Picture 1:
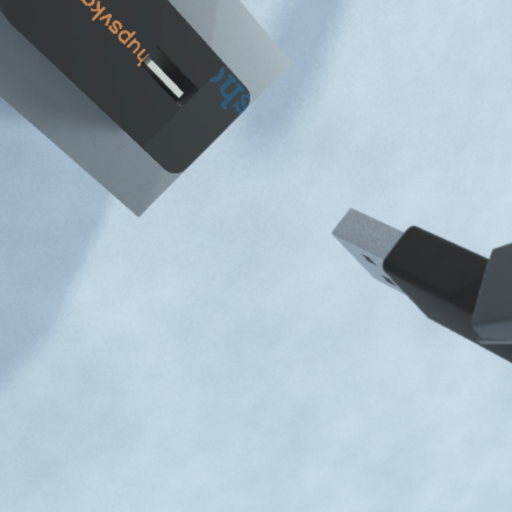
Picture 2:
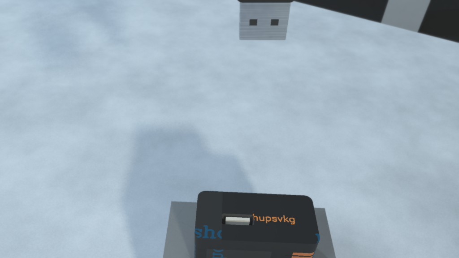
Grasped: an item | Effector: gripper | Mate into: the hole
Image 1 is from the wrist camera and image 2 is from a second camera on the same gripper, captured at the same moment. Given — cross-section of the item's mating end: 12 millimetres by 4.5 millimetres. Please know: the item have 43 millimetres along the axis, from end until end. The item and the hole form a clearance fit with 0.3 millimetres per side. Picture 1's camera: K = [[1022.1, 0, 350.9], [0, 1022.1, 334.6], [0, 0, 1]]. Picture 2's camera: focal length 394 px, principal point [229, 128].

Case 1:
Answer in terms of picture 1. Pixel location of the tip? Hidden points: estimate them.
[362, 243]

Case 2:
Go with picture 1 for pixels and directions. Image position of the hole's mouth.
[170, 77]

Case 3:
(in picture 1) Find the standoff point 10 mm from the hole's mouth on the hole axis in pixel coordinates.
[186, 92]

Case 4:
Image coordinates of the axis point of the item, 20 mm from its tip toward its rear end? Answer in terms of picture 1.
[461, 293]

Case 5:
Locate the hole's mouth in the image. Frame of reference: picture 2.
[237, 219]

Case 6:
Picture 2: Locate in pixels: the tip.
[262, 35]

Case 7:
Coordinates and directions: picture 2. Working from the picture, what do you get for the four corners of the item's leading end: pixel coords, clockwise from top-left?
[239, 29], [284, 29], [285, 40], [239, 40]

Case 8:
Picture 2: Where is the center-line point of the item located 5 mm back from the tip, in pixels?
[263, 19]

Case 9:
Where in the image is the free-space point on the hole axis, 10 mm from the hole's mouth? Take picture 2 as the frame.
[240, 203]

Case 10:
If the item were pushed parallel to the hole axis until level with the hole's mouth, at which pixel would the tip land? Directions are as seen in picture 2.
[238, 221]

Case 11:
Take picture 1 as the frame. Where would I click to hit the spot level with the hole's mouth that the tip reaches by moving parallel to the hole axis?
[174, 72]

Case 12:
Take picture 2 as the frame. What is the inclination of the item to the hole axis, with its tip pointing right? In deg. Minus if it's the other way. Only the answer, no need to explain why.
2

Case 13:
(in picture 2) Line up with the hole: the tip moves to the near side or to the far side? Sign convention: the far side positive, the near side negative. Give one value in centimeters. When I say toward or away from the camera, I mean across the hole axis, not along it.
0.12

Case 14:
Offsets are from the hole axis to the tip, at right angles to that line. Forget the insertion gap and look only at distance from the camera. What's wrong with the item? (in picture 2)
Too close to the camera.

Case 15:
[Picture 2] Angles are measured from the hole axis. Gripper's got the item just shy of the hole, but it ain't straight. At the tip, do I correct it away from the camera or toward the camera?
Toward

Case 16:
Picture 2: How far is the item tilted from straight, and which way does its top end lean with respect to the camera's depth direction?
12 degrees, top end toward the camera

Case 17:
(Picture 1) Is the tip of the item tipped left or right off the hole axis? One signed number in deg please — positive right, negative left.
-11

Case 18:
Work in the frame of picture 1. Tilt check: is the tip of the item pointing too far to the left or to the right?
left

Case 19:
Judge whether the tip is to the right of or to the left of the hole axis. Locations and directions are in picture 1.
right

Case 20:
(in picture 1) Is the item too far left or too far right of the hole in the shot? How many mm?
Right, 0.9 mm

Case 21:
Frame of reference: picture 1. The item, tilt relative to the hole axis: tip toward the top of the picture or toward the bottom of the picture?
down

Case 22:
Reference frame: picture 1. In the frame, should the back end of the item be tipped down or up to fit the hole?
down
